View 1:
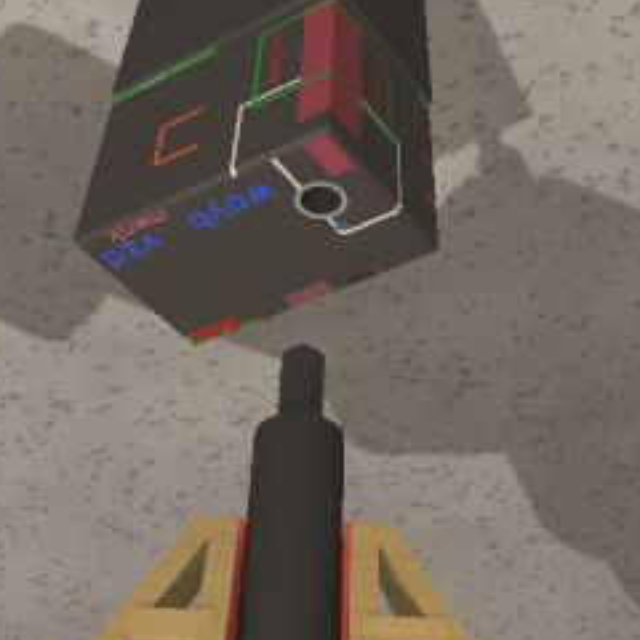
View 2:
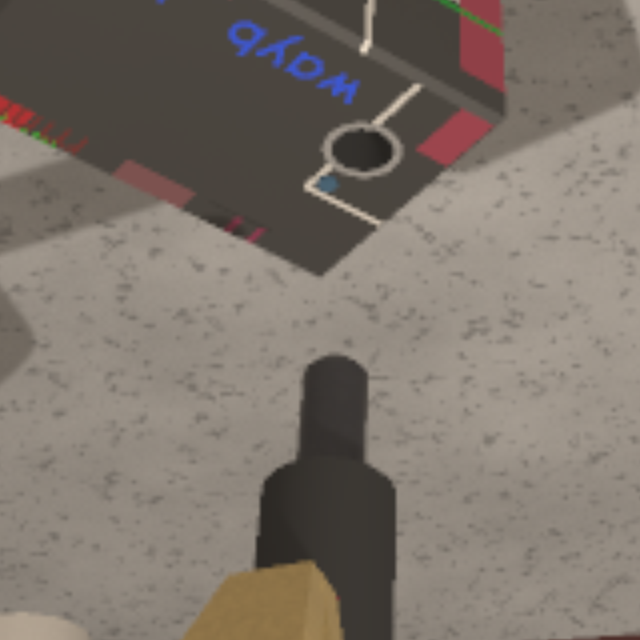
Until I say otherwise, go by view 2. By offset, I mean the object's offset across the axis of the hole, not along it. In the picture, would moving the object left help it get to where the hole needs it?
No

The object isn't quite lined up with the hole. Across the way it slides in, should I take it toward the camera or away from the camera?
away
